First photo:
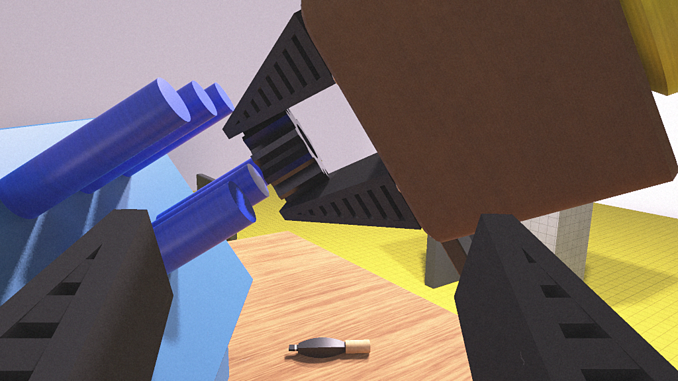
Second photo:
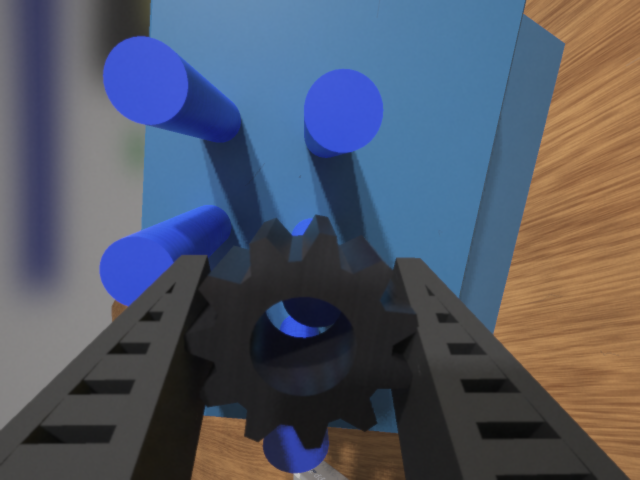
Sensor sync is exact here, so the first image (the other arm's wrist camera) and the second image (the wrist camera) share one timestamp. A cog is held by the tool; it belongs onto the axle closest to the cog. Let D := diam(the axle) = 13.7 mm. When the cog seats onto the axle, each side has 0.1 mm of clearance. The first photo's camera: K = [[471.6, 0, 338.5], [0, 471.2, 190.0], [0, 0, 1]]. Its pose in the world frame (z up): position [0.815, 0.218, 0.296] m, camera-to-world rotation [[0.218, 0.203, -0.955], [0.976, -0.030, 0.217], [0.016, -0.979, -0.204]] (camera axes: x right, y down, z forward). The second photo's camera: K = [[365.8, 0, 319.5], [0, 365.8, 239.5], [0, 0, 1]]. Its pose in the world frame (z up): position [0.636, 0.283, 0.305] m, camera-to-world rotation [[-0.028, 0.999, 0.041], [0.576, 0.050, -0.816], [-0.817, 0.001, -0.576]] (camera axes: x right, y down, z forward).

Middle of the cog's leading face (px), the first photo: [266, 166]
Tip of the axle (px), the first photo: [258, 180]
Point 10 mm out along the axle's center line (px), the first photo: [282, 165]
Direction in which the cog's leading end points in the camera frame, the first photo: [-0.86, 0.51, 0.08]
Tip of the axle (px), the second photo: [317, 293]
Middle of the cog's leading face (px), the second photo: [303, 300]
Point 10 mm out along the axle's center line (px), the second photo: [319, 315]
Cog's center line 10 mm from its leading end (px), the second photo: [303, 324]
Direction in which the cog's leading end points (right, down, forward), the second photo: [-0.04, -0.20, 0.98]
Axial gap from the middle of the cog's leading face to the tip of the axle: 5.0 mm
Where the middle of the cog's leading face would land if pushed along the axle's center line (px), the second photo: [303, 290]
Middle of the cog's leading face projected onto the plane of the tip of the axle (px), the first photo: [254, 173]
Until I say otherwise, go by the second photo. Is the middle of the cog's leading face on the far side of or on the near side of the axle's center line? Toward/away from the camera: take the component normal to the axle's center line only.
Near side
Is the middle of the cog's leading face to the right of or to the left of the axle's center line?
Left
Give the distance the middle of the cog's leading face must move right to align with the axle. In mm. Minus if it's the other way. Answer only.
2.6
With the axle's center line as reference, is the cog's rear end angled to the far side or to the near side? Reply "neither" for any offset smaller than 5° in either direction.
neither
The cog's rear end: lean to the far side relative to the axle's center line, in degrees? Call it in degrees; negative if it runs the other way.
0
